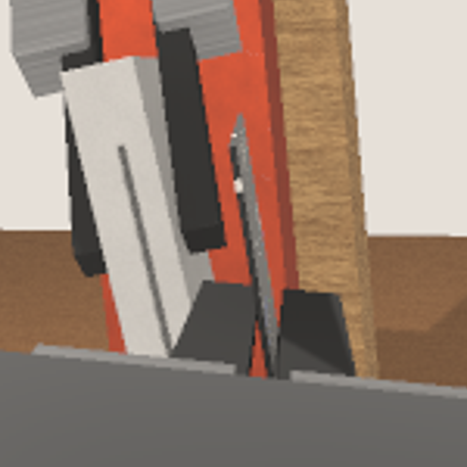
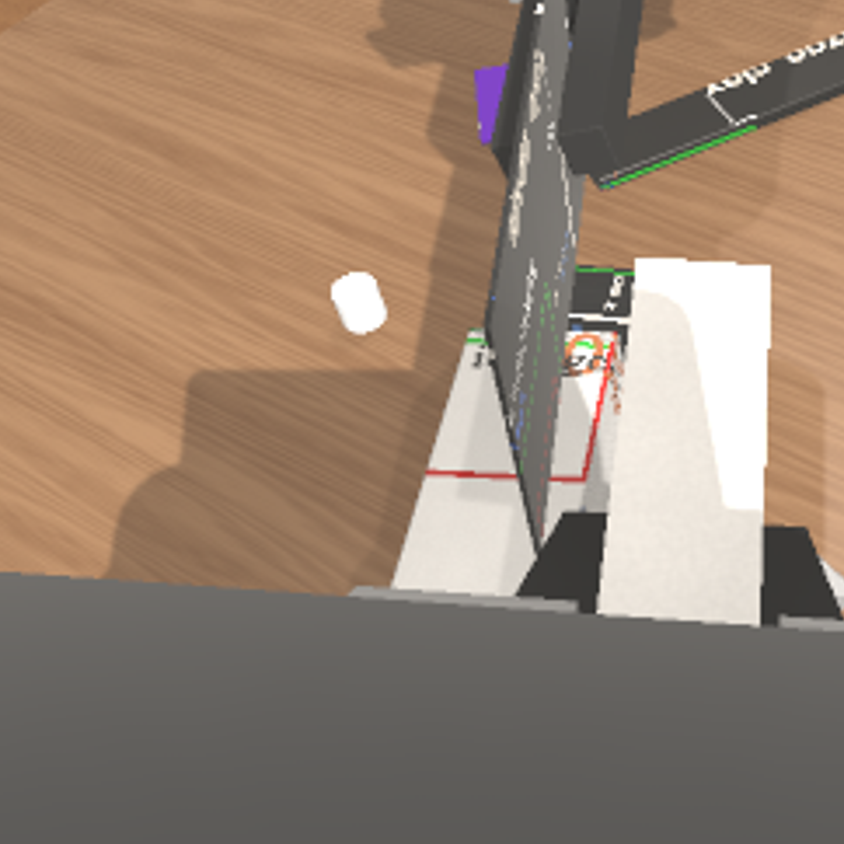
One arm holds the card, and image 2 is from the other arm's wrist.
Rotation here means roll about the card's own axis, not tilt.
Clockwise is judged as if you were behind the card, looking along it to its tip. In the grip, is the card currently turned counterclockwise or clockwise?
Counterclockwise
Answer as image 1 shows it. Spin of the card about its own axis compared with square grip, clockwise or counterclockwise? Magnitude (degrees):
Counterclockwise, 15°
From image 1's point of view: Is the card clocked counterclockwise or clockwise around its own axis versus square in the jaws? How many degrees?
Counterclockwise, 15°
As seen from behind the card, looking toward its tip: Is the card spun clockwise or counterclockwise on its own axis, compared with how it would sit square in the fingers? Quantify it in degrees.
Counterclockwise, 15°
